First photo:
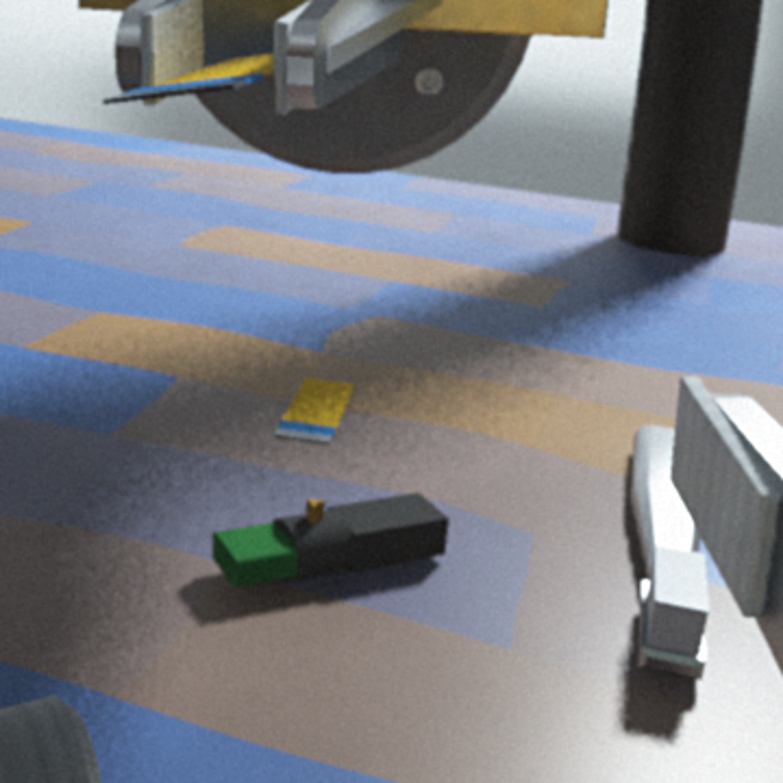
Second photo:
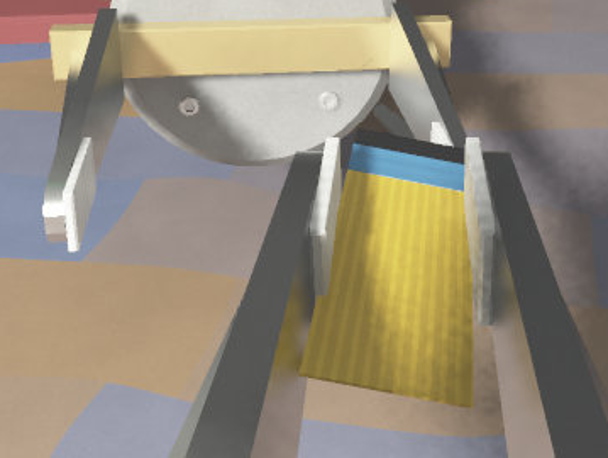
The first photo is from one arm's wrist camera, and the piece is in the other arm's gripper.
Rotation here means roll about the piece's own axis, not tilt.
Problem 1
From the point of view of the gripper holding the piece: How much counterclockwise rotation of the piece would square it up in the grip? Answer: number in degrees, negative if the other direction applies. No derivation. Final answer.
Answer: 10.4

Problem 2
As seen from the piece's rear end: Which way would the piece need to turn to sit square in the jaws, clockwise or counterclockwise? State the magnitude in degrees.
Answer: 10.4° counterclockwise
